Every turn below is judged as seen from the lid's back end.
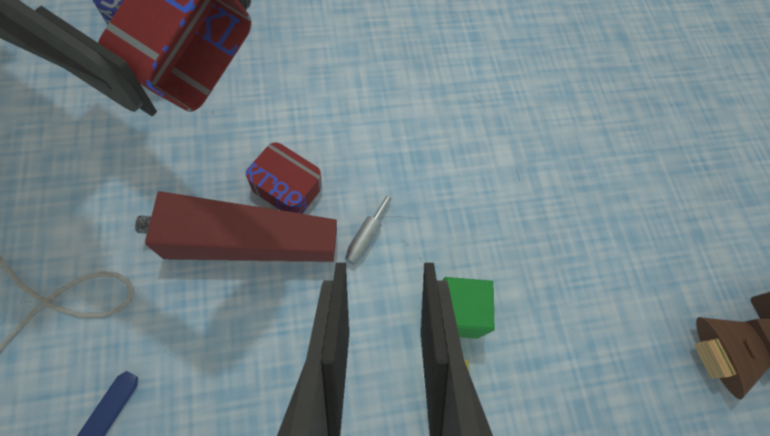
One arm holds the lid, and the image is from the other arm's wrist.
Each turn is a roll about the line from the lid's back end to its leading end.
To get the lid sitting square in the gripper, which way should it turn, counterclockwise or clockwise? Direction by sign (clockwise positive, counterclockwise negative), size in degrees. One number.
-21
